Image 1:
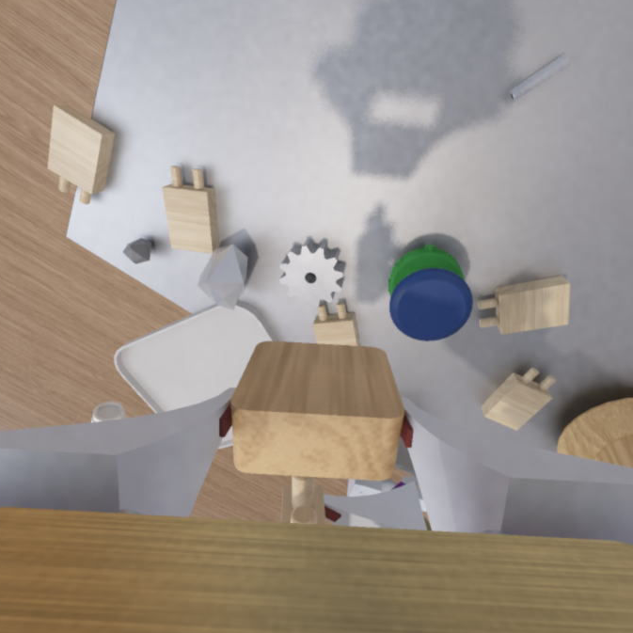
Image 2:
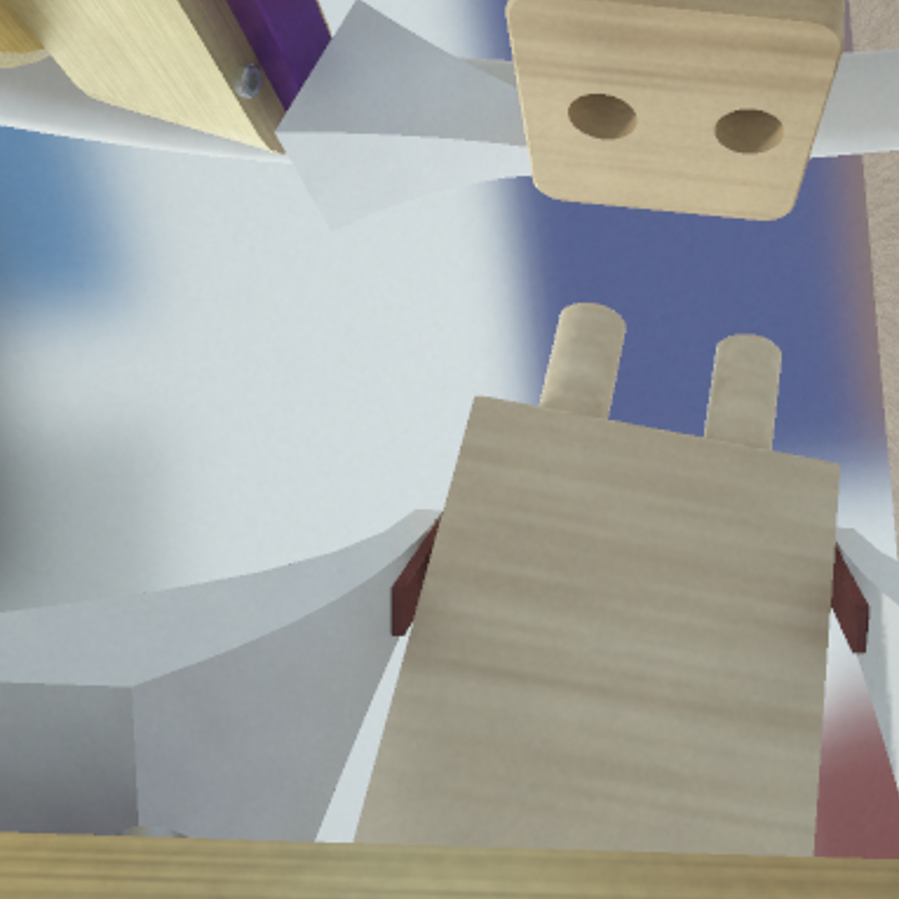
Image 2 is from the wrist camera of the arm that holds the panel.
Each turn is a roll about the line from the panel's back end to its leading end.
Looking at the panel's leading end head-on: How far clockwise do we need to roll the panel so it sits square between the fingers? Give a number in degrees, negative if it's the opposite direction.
4.8
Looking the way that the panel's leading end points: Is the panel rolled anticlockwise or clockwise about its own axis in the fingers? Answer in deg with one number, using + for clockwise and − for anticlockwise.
4.8
